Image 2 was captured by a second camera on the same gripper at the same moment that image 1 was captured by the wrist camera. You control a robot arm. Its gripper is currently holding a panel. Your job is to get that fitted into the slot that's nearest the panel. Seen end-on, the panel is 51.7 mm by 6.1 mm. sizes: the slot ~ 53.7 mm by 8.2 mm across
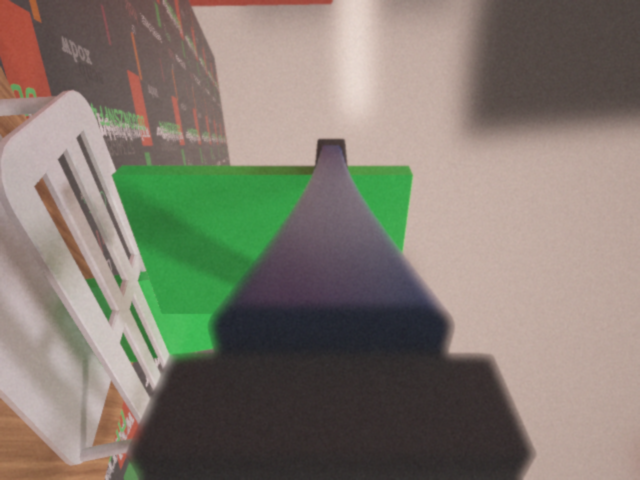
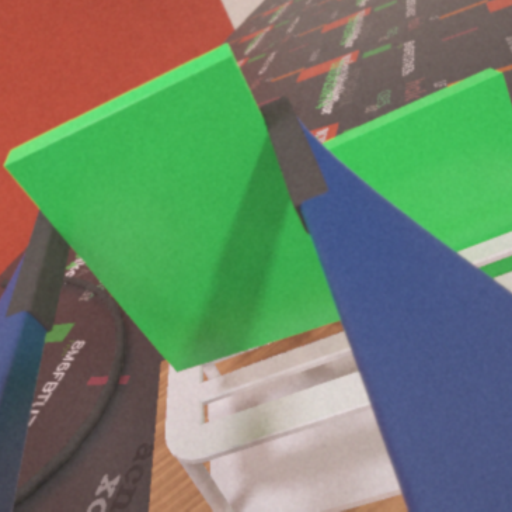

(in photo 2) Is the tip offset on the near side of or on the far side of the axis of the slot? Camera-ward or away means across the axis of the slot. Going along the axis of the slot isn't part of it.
Far side
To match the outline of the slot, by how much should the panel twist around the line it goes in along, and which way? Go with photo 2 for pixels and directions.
Anticlockwise, 3°.
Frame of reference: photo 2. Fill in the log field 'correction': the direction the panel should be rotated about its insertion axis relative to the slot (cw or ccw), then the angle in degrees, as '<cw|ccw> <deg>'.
ccw 3
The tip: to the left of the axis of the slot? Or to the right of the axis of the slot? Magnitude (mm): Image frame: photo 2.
Left, 0.4 mm
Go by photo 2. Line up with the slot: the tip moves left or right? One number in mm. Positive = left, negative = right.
-0.4
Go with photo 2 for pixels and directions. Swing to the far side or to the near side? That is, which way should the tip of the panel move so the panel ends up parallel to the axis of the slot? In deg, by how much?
Near side, 12 deg
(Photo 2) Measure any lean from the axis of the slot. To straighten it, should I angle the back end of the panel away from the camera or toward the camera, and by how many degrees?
Away from the camera, 12 degrees
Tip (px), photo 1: (143, 247)
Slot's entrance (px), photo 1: (84, 259)
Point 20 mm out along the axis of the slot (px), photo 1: (154, 250)
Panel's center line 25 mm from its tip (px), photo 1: (223, 247)
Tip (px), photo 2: (259, 336)
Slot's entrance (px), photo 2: (286, 382)
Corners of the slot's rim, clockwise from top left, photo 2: (201, 400), (373, 340), (383, 361), (201, 422)
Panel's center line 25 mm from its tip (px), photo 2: (223, 280)
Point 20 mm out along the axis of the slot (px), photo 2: (257, 330)
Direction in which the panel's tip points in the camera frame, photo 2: [0.47, 0.73, 0.50]
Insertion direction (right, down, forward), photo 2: [0.46, 0.83, 0.31]
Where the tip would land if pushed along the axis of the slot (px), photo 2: (283, 379)
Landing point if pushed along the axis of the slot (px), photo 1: (84, 254)
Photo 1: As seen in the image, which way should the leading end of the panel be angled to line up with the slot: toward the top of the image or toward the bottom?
bottom
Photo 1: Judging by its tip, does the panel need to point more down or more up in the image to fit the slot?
down
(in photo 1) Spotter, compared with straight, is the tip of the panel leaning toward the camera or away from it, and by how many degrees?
Away from the camera, 10°
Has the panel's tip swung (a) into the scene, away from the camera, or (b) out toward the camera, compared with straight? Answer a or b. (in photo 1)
a
